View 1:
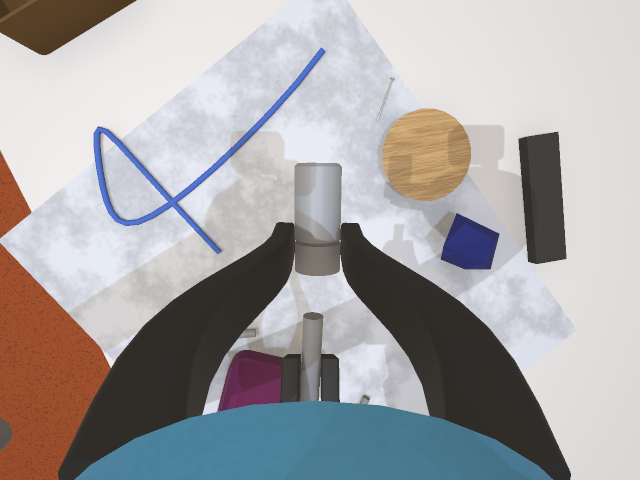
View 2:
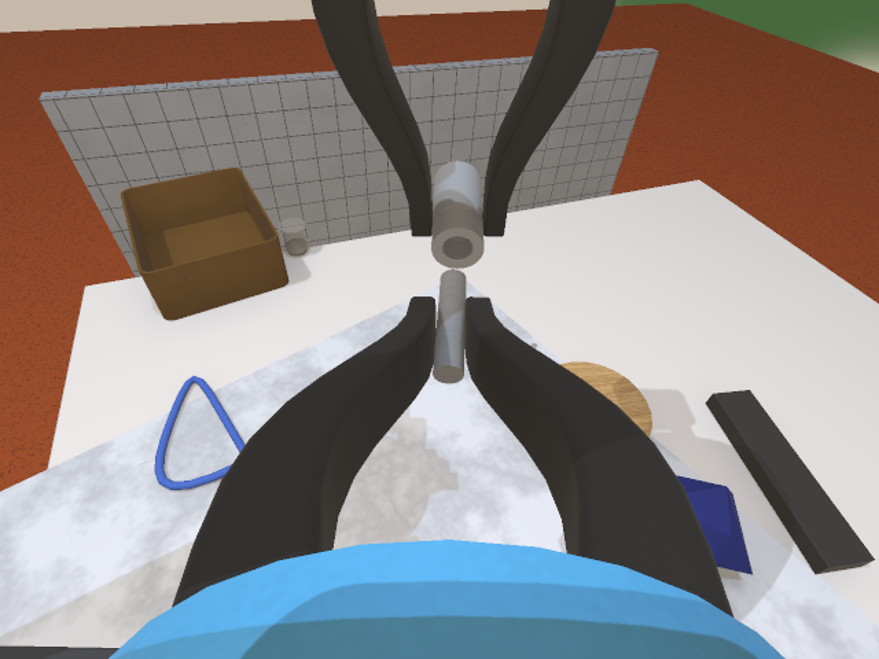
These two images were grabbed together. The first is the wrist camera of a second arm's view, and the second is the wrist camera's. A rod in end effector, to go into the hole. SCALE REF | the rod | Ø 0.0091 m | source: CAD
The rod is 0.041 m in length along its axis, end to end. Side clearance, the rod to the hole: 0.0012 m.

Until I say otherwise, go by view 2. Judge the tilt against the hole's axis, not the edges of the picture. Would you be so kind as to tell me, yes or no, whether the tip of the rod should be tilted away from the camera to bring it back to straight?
No

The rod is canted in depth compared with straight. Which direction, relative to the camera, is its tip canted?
Away from the camera

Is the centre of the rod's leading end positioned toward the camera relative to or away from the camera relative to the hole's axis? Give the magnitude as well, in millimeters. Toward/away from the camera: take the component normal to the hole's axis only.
toward, 4 mm

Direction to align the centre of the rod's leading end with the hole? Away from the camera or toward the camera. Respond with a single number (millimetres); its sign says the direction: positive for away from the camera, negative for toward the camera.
4

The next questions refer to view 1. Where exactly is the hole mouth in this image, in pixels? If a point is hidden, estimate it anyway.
[317, 269]

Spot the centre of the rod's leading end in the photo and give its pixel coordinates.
[313, 315]

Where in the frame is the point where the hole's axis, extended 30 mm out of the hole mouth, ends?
[316, 331]

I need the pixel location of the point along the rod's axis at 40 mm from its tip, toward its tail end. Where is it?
[309, 397]

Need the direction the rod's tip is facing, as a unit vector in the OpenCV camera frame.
[0.05, -0.99, -0.16]

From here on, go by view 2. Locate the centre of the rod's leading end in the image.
[453, 279]

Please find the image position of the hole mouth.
[457, 249]

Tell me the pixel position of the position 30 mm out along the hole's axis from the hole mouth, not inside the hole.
[458, 307]

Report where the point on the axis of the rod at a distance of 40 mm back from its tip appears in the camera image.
[448, 372]

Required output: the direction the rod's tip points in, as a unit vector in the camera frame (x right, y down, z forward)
[0.06, -0.75, 0.66]

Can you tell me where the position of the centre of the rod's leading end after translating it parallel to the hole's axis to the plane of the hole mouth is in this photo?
[453, 240]

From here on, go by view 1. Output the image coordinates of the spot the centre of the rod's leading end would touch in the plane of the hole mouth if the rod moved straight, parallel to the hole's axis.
[313, 272]
